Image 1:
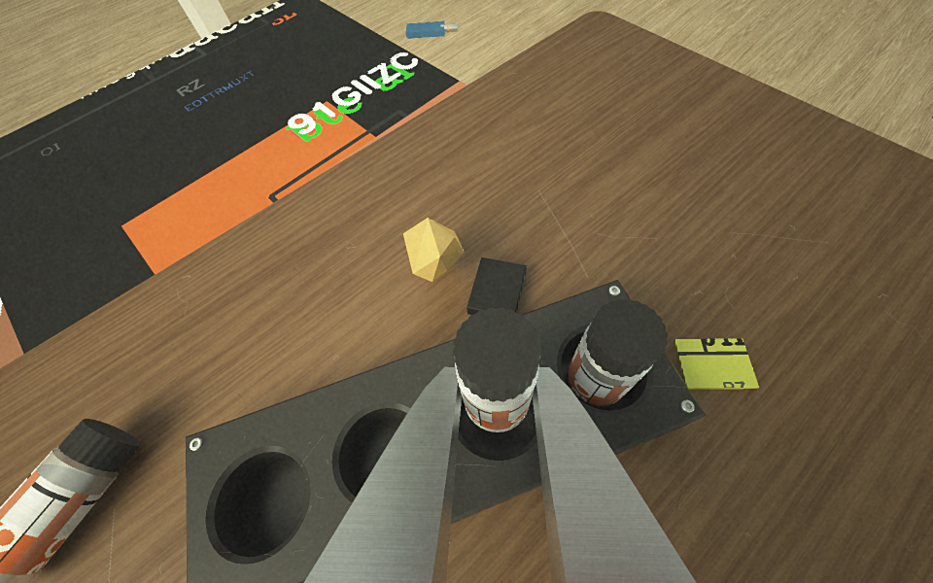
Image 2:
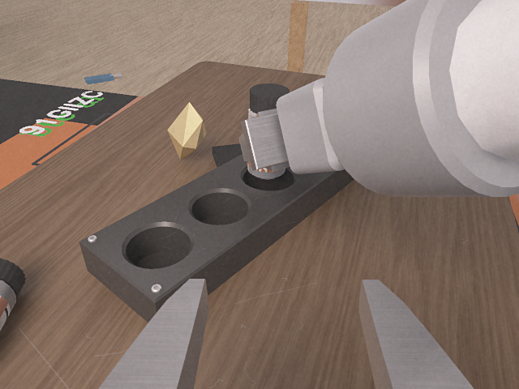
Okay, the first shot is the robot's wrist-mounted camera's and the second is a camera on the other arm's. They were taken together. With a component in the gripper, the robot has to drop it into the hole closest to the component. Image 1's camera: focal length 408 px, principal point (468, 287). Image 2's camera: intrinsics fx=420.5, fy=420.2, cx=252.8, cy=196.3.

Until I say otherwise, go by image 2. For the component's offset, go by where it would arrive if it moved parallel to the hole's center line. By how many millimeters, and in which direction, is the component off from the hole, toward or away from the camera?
2.5 mm away from the camera

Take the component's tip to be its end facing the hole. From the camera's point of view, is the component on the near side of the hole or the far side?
The far side.

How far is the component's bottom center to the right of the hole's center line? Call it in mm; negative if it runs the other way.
-1.7

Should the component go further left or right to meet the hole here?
right

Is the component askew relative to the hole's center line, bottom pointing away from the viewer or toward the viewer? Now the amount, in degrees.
0°
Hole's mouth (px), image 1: (497, 408)
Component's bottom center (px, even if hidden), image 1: (496, 399)
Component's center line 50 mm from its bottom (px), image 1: (496, 358)
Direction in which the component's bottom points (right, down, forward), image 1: [0.06, 0.49, 0.87]
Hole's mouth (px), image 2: (268, 175)
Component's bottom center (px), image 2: (266, 171)
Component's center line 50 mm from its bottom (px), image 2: (269, 104)
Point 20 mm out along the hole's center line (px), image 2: (269, 150)
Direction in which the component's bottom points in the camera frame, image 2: [-0.02, 0.83, 0.56]
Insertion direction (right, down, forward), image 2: [-0.01, 0.82, 0.57]
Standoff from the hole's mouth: 1.9 mm
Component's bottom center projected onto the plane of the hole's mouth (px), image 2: (266, 173)
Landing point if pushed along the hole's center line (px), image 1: (496, 400)

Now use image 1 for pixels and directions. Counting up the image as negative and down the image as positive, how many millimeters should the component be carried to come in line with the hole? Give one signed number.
+3.1 mm

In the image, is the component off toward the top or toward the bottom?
Top
